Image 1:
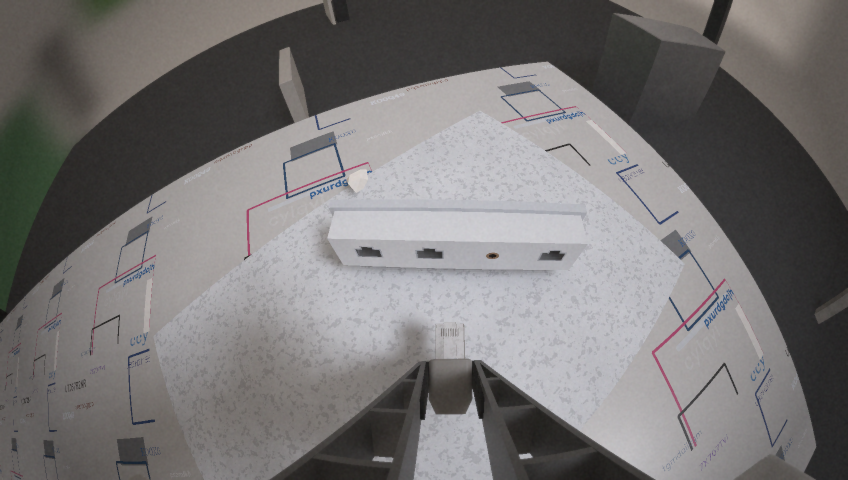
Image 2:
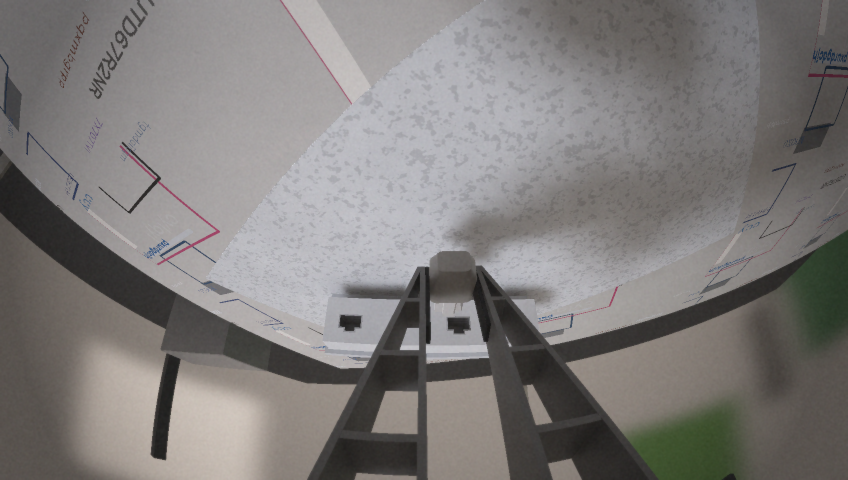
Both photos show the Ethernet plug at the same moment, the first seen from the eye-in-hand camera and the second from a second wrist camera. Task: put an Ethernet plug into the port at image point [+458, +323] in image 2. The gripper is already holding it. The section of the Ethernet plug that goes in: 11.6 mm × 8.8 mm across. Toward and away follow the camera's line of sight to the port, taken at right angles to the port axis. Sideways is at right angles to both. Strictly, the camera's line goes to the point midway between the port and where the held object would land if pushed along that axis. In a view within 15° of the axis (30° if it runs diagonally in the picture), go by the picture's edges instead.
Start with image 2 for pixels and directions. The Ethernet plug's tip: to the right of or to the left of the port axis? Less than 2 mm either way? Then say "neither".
left
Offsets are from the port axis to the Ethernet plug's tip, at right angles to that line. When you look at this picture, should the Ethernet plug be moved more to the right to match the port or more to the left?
right
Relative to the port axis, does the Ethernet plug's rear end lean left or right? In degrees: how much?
left, 3°
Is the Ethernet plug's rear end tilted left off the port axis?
yes
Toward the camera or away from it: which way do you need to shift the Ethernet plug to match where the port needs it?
Away
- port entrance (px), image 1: [429, 254]
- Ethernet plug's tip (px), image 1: [449, 325]
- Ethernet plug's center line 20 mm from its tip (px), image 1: [450, 373]
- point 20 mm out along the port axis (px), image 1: [427, 293]
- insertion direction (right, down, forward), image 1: [0.06, -0.85, 0.52]
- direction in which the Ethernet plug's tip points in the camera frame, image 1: [0.01, -0.86, 0.52]
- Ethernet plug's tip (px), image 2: [447, 305]
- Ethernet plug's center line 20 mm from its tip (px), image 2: [450, 284]
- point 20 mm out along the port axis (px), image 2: [464, 310]
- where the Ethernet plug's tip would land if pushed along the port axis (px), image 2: [440, 330]
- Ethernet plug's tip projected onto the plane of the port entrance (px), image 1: [451, 251]
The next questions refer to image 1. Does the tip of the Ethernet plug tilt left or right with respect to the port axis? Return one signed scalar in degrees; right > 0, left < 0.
-3
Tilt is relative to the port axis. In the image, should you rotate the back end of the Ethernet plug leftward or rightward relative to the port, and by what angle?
Leftward, 3°
